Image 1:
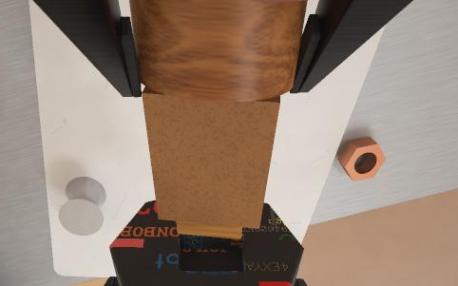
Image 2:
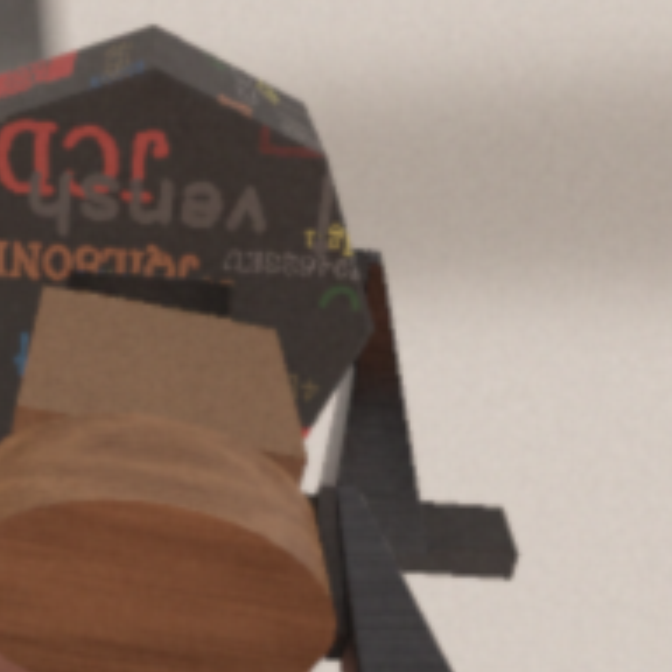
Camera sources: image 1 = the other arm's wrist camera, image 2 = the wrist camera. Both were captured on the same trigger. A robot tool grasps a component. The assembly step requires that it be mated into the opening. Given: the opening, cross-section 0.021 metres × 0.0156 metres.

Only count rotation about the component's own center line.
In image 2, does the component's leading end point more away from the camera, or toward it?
Away
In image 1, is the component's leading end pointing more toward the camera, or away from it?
Away
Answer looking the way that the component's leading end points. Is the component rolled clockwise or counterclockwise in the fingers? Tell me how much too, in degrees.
11° clockwise
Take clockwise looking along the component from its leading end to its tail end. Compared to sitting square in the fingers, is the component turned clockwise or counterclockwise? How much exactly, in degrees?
11° counterclockwise
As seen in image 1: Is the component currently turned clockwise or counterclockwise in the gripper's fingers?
Clockwise
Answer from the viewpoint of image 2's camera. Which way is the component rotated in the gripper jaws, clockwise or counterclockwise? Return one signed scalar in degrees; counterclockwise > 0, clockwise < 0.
-11
